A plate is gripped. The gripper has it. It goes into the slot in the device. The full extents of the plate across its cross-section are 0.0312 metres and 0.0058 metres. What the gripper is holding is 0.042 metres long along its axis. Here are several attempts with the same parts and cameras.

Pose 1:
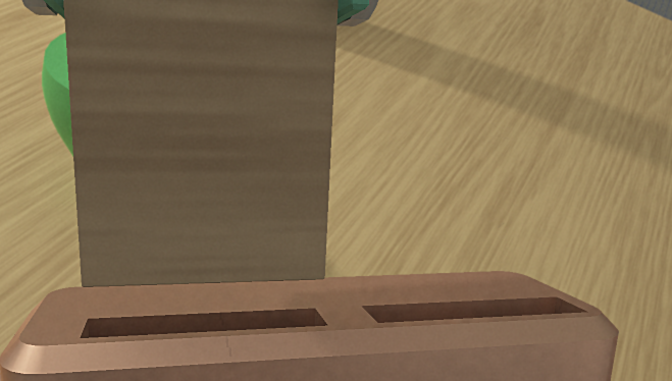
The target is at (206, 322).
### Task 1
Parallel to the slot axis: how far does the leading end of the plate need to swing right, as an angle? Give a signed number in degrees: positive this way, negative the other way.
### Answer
0

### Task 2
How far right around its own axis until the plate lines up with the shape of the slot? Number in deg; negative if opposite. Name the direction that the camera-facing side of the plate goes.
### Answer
0

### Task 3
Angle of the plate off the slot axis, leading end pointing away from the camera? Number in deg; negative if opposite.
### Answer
+1

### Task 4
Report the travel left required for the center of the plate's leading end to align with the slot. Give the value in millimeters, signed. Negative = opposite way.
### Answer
0.0

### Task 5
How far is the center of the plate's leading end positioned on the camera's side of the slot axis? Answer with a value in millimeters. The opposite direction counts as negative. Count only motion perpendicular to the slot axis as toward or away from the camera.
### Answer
+0.1
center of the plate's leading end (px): (206, 277)
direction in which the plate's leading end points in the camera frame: [-0.02, 0.97, 0.24]

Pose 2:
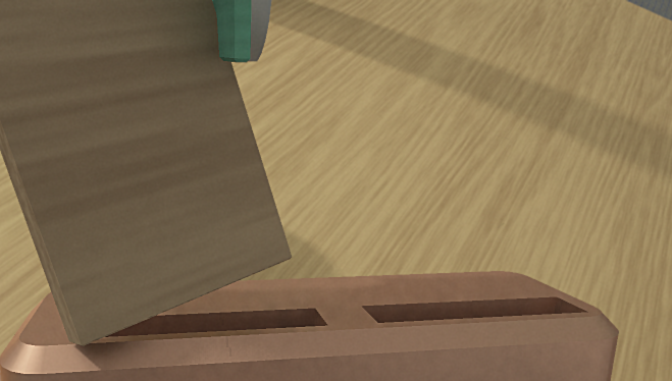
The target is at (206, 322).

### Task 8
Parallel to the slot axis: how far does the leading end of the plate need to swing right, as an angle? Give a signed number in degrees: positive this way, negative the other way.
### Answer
-17

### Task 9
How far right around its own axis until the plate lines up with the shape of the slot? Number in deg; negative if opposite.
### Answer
-26

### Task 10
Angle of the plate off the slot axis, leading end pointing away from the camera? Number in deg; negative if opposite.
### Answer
-9

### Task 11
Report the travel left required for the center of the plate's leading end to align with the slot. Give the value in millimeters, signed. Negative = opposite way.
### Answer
-2.2

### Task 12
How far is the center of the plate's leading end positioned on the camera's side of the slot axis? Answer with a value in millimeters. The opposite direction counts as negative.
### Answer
+1.2
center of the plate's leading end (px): (189, 297)
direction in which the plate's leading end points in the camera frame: [0.30, 0.95, 0.10]

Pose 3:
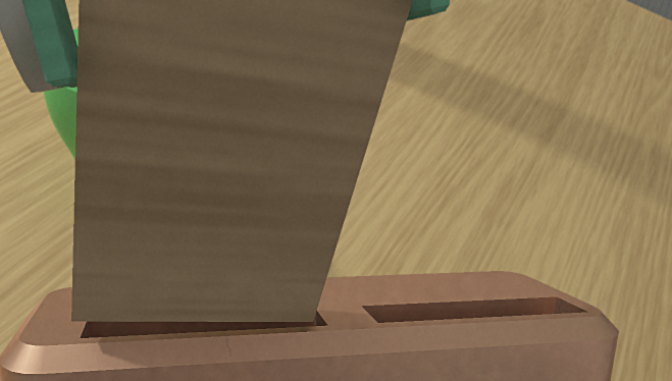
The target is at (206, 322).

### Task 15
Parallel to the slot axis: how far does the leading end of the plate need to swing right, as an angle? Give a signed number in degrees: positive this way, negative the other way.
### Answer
+9

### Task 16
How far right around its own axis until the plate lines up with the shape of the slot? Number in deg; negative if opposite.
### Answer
-6

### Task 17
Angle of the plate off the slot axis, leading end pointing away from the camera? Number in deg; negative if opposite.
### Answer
+19

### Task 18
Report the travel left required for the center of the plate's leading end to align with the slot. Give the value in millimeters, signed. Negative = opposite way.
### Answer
-1.3

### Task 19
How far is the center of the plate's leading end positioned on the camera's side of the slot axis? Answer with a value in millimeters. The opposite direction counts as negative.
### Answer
+1.6
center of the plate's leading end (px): (196, 308)
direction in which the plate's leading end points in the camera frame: [-0.19, 0.84, 0.50]

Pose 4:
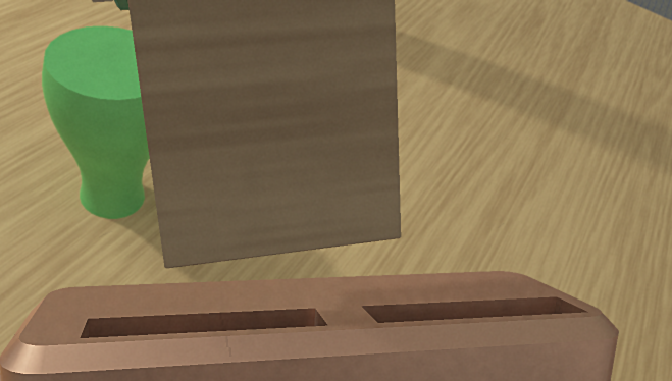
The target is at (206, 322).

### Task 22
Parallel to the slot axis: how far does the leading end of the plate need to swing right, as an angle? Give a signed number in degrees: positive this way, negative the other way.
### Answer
-6

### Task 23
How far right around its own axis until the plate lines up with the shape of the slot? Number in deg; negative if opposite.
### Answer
0

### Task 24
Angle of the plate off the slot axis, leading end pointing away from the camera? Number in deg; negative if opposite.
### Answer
+1

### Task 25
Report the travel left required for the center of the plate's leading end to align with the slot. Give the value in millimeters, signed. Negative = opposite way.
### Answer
+10.2

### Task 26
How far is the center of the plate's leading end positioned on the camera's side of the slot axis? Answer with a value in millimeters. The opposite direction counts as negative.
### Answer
-0.7
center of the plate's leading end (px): (281, 248)
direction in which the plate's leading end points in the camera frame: [0.09, 0.97, 0.25]

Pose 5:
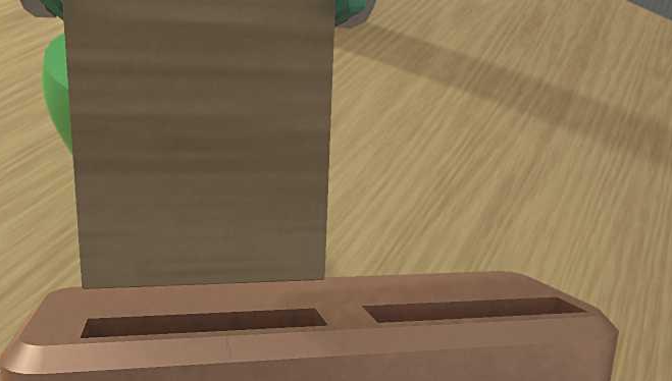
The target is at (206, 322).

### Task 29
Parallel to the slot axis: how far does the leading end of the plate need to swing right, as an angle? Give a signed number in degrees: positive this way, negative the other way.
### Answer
0

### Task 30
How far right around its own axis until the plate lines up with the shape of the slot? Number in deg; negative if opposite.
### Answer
0

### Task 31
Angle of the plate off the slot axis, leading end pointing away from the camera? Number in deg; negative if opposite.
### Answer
0

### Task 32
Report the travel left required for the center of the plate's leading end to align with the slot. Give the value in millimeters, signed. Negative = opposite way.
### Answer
0.0

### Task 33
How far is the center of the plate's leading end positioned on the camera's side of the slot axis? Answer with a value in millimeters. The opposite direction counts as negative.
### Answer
0.0
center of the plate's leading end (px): (206, 278)
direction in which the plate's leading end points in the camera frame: [-0.01, 0.97, 0.23]

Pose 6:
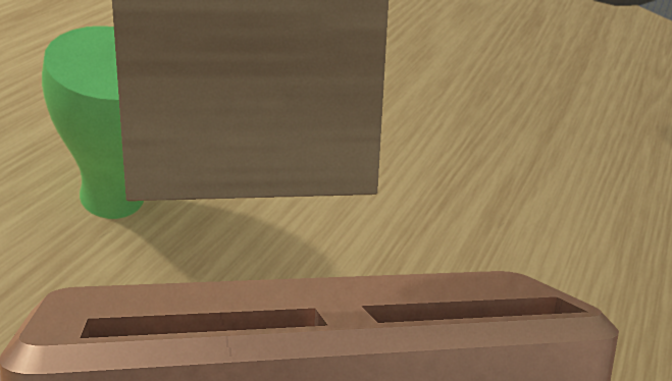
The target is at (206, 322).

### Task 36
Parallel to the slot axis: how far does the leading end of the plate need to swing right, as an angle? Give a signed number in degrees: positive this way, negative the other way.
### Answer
-1

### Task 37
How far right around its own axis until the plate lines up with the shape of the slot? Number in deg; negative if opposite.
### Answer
+2

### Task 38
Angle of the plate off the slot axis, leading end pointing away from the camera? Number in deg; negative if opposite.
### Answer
+3

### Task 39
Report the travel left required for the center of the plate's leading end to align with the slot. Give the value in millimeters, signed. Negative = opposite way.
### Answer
+6.1

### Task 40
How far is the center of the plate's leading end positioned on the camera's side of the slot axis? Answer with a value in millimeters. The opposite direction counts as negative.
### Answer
+0.7
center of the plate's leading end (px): (252, 193)
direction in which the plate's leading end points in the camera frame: [0.00, 0.96, 0.28]

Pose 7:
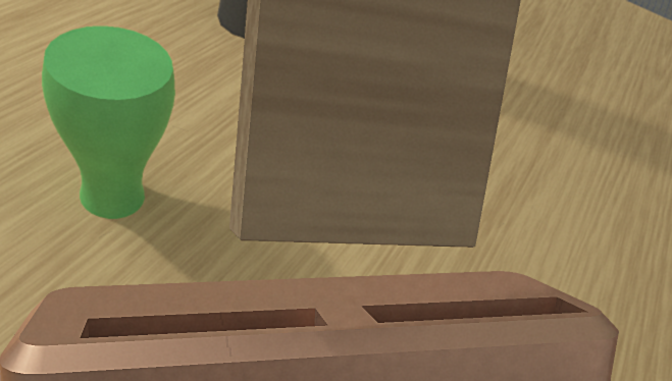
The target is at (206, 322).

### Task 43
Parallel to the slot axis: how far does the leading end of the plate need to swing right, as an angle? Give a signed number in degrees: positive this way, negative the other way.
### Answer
+5

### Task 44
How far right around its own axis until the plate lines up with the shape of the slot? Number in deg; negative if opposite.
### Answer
-6

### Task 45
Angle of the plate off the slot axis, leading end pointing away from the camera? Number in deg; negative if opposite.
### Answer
-1

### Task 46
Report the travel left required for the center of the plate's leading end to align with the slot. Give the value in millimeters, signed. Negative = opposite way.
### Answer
+19.2

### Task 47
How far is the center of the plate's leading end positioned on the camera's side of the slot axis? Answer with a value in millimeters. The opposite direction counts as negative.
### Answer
+2.5
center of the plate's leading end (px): (355, 239)
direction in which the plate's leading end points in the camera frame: [-0.09, 0.97, 0.22]

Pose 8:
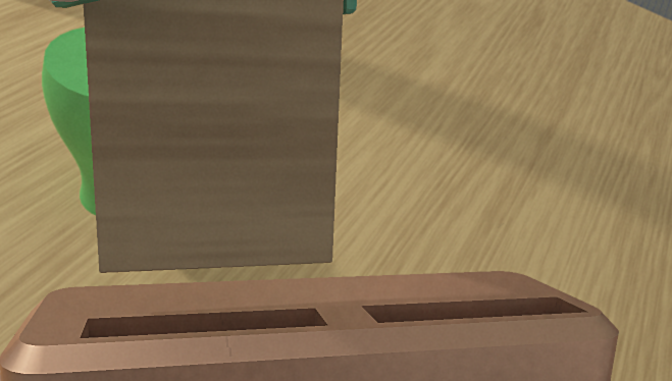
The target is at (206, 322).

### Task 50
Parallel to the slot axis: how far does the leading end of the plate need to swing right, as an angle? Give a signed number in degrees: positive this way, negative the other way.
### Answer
0

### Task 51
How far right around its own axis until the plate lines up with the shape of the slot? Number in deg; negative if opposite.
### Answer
-2

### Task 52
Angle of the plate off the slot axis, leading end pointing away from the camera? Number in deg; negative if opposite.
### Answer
0

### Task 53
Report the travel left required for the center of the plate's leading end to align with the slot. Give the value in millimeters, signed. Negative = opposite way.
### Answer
+1.6

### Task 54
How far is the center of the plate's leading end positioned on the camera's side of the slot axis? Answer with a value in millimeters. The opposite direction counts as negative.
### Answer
-2.6
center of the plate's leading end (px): (217, 262)
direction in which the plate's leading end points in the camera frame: [-0.01, 0.97, 0.23]
